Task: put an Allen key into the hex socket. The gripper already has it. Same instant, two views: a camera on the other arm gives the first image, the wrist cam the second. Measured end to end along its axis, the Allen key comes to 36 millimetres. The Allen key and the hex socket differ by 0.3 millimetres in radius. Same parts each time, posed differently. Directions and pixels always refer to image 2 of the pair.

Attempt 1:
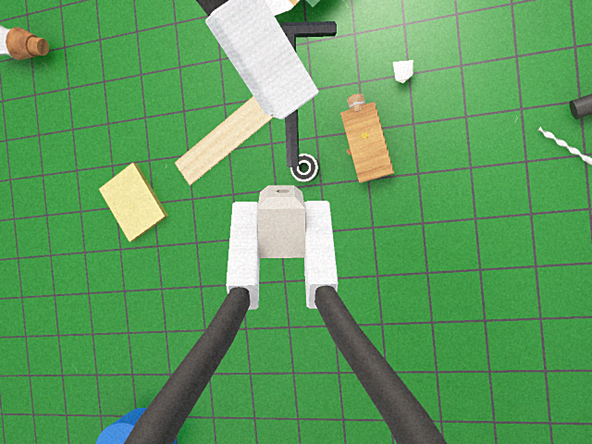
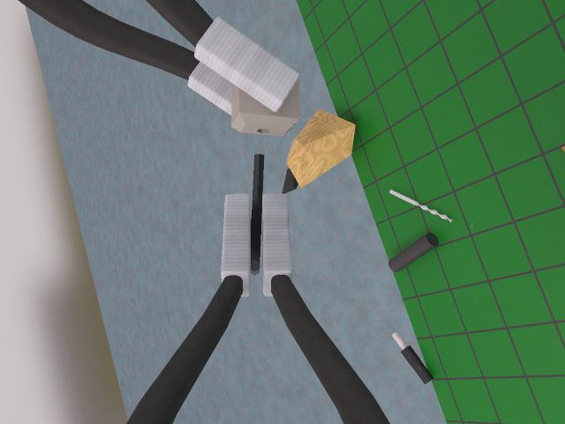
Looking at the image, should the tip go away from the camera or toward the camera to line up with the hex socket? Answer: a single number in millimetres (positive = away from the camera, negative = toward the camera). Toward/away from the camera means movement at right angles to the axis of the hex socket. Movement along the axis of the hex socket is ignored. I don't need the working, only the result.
-2.6
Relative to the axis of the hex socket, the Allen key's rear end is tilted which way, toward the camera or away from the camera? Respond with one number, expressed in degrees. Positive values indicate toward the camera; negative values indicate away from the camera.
2
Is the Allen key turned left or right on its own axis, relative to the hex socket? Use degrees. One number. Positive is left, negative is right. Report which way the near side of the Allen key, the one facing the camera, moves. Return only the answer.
13
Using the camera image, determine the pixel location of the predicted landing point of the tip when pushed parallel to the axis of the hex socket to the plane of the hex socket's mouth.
x=259, y=133
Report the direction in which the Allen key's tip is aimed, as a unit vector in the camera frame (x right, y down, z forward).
[0.03, -0.98, 0.21]

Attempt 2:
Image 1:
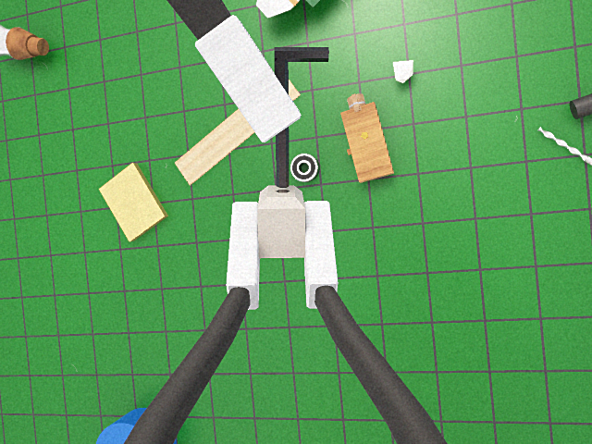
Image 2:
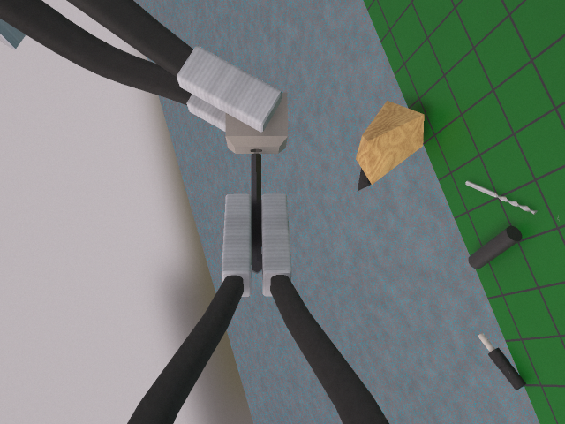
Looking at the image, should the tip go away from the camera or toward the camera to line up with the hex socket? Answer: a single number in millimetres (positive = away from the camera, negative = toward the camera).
0.0
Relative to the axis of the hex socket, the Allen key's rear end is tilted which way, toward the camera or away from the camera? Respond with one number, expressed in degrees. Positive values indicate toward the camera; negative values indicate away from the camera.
0
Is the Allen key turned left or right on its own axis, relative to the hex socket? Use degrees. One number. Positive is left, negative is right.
0
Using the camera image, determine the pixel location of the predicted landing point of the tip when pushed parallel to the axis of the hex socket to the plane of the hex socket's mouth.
x=256, y=150
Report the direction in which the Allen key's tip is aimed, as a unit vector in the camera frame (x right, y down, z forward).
[-0.01, -0.99, 0.16]

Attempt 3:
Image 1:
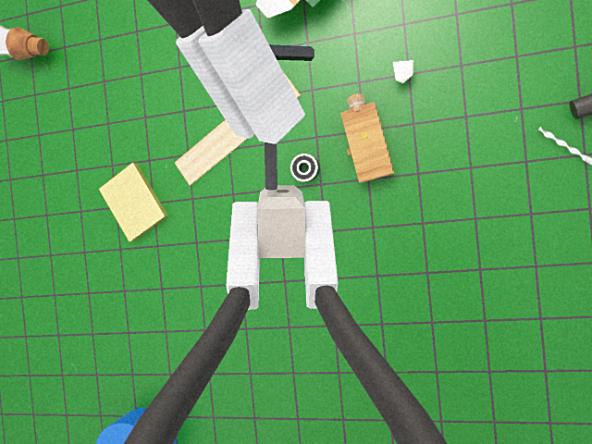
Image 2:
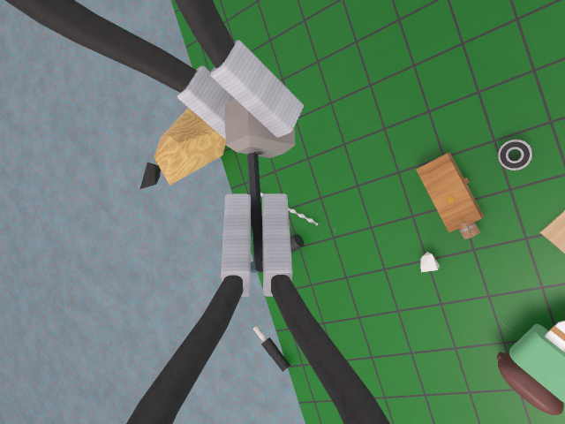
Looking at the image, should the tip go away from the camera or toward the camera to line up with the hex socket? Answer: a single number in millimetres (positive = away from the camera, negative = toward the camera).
5.3
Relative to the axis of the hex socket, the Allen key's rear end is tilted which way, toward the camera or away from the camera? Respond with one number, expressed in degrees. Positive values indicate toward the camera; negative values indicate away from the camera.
-2
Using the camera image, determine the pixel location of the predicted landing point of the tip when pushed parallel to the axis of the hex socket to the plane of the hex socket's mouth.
x=252, y=148
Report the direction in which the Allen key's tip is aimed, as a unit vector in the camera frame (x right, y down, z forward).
[-0.07, -0.99, 0.11]

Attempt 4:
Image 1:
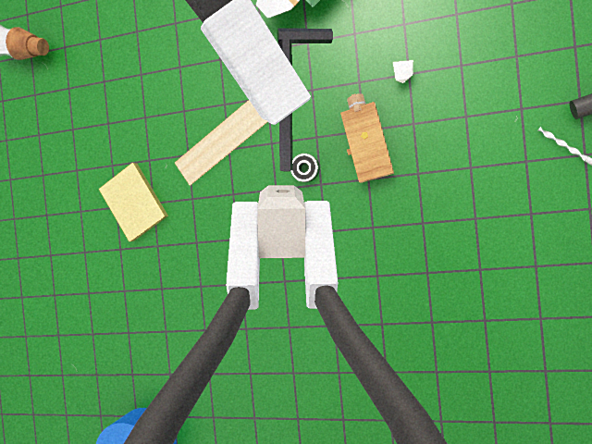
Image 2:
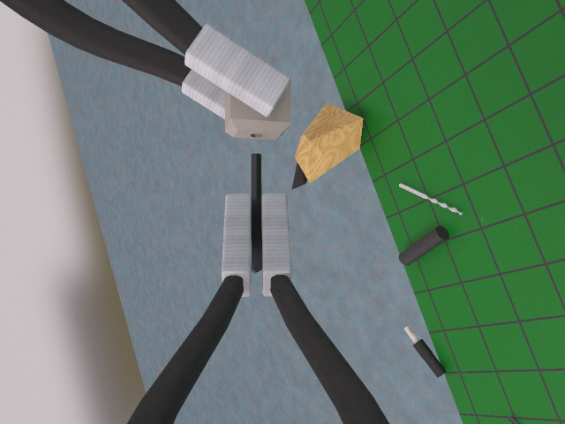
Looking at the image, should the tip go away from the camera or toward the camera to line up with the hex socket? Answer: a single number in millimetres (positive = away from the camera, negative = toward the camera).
-1.0
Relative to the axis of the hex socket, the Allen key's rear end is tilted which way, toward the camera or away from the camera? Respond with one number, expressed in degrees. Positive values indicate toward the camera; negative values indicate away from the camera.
0
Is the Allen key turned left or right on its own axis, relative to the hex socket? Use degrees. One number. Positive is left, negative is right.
8
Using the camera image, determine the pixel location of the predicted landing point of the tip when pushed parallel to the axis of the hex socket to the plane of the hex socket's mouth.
x=255, y=136
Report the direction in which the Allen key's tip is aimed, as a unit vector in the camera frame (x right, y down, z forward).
[-0.01, -0.99, 0.16]

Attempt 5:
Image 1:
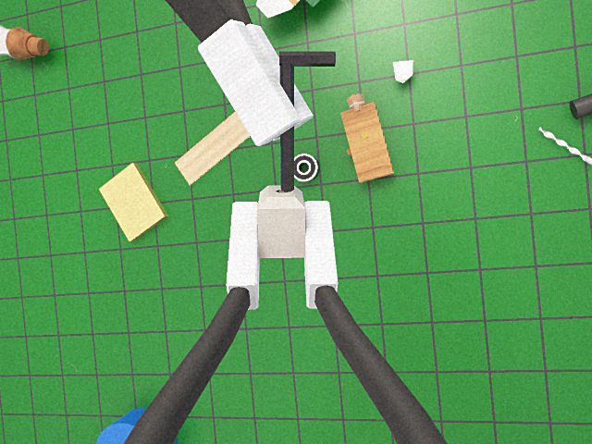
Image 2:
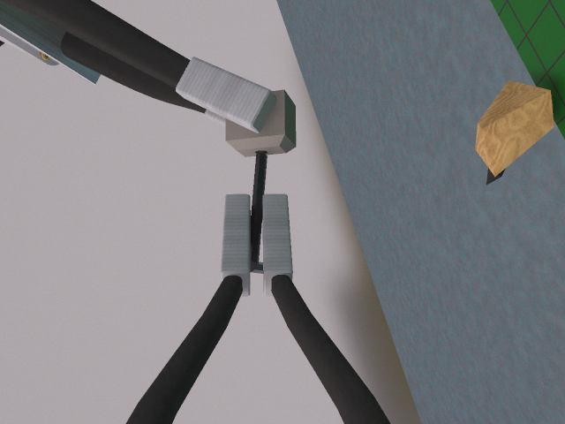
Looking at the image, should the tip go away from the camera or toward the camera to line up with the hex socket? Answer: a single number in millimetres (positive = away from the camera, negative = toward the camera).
-1.3
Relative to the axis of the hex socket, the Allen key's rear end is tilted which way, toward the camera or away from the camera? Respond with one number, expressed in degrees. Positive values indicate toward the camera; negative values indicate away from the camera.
-2
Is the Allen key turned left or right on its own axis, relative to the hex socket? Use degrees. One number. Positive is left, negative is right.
-2
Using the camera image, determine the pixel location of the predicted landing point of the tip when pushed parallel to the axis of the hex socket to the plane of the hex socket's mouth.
x=261, y=153
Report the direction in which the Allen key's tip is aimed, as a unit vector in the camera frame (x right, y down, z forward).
[0.07, -0.99, 0.14]

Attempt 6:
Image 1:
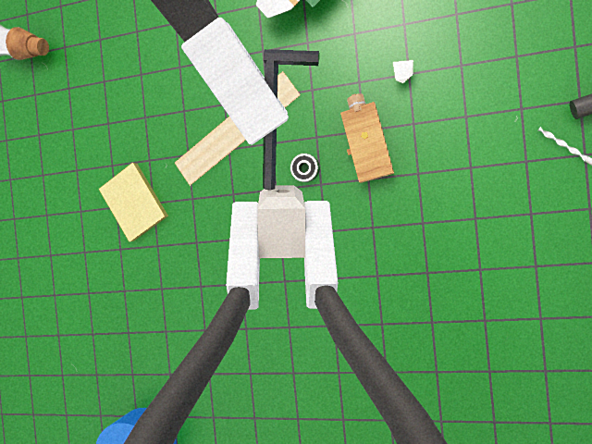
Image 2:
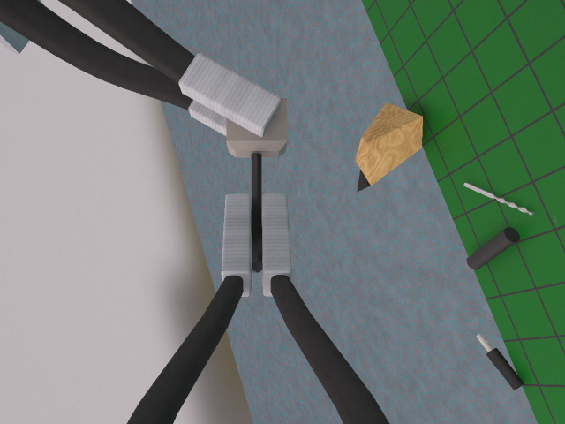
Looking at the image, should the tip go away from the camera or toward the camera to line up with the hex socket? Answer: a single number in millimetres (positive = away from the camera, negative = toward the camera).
3.8
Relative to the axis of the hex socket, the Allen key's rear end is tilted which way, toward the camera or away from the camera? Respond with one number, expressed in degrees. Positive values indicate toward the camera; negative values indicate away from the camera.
-2
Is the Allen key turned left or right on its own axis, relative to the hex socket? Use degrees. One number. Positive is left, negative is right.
-10
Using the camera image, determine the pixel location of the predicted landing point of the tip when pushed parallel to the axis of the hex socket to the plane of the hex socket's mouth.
x=256, y=151
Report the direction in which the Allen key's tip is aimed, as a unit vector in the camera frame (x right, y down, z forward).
[-0.01, -0.99, 0.12]
